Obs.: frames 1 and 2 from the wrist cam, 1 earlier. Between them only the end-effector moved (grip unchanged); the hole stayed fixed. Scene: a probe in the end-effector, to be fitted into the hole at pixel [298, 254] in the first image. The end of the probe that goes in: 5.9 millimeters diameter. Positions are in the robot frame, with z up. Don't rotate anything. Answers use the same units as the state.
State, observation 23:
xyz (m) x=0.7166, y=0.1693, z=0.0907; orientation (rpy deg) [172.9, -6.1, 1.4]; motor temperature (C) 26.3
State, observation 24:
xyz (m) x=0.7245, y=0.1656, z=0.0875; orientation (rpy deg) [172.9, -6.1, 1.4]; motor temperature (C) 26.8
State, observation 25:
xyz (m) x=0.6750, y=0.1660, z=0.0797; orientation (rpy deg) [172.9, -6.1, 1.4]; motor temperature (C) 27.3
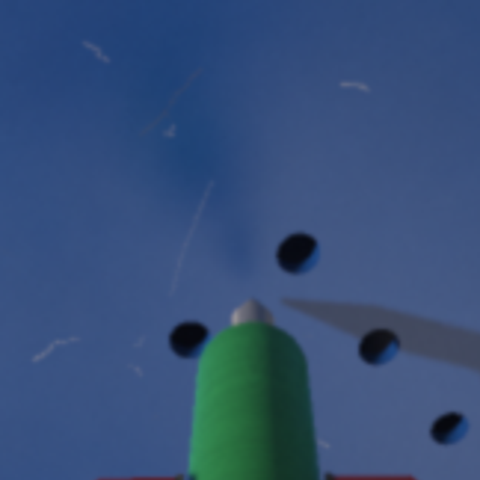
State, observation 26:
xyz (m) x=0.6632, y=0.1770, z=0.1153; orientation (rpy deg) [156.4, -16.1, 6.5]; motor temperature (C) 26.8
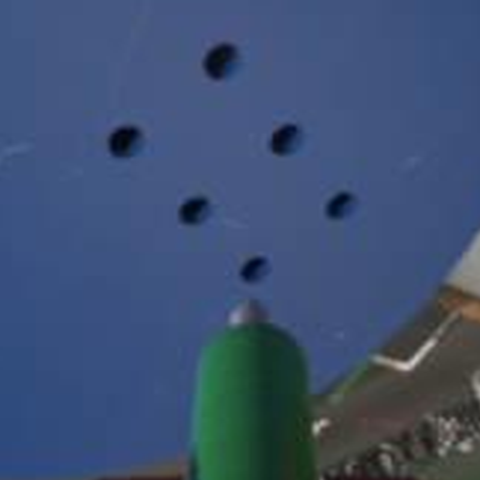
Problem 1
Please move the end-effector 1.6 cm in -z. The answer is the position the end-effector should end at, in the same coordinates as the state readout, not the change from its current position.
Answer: x=0.6632, y=0.1770, z=0.0993
